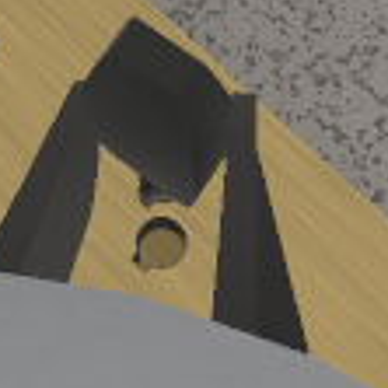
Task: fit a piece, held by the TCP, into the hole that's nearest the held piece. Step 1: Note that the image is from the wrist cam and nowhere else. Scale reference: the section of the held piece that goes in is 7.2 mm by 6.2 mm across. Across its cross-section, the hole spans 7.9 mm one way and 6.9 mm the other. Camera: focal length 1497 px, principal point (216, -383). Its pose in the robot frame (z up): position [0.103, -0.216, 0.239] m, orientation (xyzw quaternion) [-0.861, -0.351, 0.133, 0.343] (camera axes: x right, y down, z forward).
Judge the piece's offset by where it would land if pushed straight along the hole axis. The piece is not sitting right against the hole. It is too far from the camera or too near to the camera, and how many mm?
Too near to the camera, by 2 mm.
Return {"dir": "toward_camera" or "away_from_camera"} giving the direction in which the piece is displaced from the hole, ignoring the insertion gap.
{"dir": "toward_camera"}
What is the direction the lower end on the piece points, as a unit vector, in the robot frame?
[-0.13, 0.13, -0.98]
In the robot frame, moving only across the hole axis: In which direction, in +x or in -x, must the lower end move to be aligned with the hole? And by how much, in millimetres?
-x, 2 mm
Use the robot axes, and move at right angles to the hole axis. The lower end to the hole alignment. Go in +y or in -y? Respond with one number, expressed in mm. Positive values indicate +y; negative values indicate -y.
1
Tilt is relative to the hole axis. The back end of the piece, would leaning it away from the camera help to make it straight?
Yes
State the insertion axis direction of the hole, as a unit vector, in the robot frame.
[0.00, 0.00, -1.00]
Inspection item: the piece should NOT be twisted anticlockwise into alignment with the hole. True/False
True
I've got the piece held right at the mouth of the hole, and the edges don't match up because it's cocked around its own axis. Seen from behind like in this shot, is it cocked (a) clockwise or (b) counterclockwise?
b
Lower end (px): (162, 181)
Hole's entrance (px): (161, 242)
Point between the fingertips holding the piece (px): (165, 136)
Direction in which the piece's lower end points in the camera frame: [-0.02, 0.54, 0.84]
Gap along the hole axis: 25 mm
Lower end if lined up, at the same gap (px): (158, 169)
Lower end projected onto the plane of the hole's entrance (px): (165, 253)
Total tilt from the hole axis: 10°
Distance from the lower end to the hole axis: 2 mm
